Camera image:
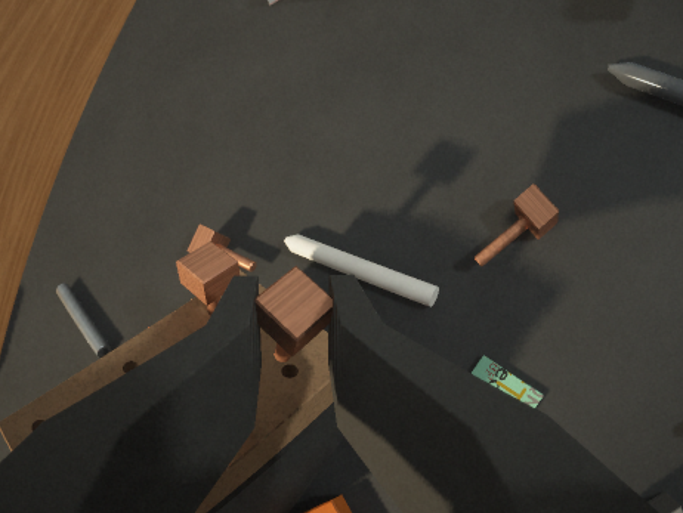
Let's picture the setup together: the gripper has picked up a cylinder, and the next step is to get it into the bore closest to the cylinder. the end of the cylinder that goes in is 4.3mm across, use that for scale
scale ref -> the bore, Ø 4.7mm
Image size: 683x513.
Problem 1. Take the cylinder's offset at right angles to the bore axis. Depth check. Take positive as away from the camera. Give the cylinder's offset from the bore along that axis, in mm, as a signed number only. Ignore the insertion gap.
-1.6
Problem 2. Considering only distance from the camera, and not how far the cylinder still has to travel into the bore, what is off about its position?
It is too close to the camera
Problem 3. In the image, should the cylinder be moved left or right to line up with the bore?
Right
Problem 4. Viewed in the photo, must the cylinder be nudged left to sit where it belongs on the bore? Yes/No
No
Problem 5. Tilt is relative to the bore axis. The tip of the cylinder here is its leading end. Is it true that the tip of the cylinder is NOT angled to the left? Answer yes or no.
no
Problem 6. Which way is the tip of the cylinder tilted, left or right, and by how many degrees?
Left, 6.4 degrees
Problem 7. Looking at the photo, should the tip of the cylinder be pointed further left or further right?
It should be pointed further right.
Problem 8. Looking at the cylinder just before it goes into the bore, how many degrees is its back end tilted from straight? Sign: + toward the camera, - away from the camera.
+14.7°
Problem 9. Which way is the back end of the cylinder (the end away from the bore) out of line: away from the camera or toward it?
Toward it
